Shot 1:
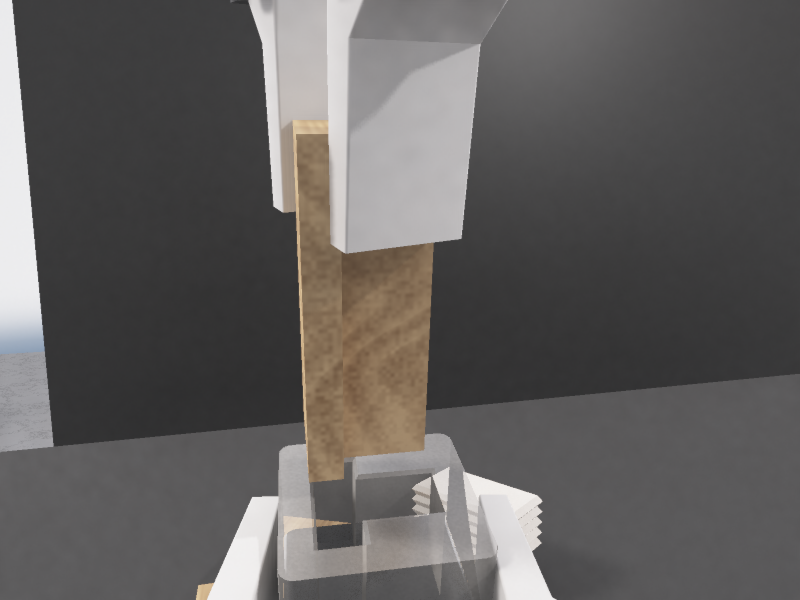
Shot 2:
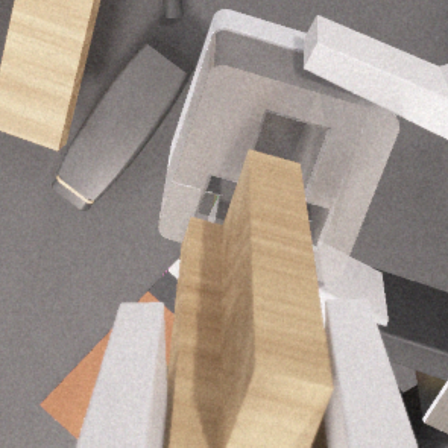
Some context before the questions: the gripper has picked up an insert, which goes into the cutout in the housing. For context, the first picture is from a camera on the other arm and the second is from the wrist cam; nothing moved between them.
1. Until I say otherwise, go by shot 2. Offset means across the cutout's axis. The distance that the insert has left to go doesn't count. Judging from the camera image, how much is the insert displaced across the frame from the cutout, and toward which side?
4.9 mm toward the left
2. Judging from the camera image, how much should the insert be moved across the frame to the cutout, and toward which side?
4.9 mm toward the right
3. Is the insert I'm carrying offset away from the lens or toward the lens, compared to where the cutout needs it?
It's offset away from the lens.
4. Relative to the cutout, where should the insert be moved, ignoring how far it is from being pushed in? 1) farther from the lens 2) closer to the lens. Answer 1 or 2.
2
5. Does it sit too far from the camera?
Yes.
